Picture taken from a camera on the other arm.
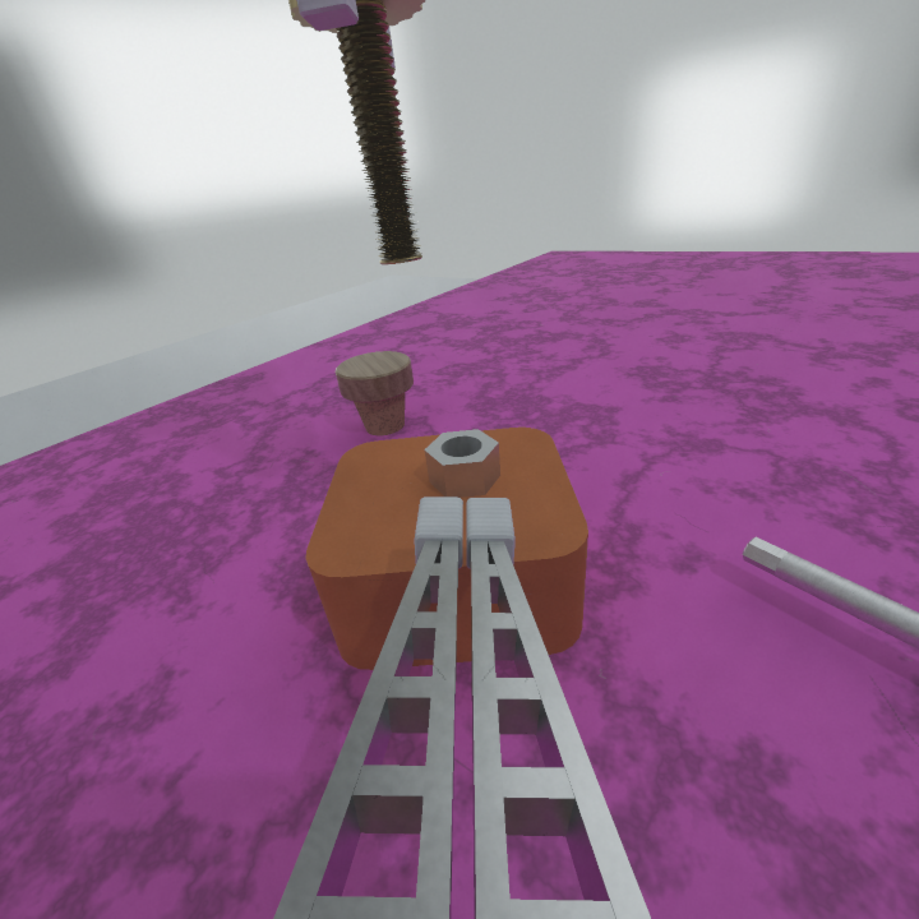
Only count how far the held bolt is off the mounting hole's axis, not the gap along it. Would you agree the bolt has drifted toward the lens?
No
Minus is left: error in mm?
-10.3 mm
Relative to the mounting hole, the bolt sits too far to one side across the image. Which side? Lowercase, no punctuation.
left
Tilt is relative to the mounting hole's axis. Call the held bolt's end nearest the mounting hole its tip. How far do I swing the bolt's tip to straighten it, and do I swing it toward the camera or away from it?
3.1°, away from the camera
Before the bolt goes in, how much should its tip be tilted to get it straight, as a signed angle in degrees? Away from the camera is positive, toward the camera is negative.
+3.1°
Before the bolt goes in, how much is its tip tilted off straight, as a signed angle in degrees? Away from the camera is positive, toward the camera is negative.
-3.1°
